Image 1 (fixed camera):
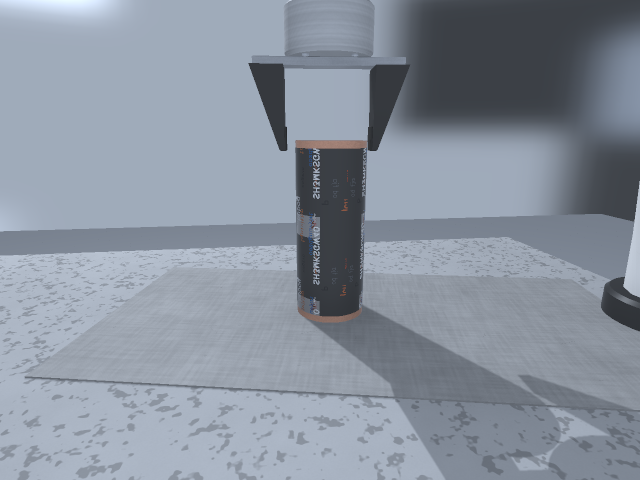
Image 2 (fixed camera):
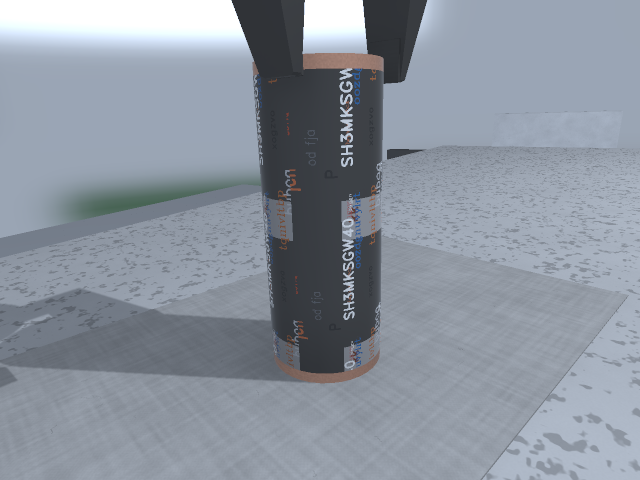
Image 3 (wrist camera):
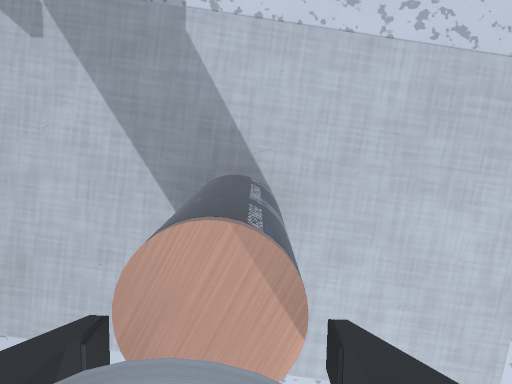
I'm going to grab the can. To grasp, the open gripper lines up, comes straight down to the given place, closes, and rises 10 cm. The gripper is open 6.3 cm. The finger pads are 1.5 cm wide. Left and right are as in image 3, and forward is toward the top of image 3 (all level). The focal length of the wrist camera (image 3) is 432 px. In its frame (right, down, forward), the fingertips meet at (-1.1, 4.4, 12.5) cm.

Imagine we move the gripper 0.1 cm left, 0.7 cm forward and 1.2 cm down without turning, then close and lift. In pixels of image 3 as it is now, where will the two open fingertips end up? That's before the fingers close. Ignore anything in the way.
(116, 301) and (316, 304)

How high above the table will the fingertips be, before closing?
11.4 cm

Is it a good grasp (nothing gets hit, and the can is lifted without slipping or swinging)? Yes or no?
Yes
